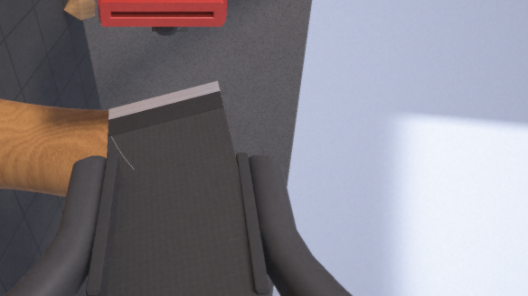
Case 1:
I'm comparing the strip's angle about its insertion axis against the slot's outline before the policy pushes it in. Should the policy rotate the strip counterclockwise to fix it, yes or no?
No.

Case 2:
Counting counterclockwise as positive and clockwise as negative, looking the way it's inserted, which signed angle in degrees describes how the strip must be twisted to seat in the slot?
-15.6°

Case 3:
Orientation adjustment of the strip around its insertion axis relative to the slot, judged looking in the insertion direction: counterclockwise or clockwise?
clockwise

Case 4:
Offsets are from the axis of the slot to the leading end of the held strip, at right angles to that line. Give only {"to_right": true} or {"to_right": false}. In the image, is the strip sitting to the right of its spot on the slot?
{"to_right": true}

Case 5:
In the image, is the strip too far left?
No

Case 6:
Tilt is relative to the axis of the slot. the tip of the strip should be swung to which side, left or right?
right

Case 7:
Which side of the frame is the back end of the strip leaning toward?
Right

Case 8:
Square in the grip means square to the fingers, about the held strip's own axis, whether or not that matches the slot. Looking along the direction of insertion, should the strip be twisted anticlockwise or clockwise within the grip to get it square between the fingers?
clockwise

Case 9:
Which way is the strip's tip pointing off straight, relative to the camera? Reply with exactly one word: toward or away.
toward

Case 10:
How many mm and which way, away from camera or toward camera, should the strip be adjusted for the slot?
12 mm toward the camera.
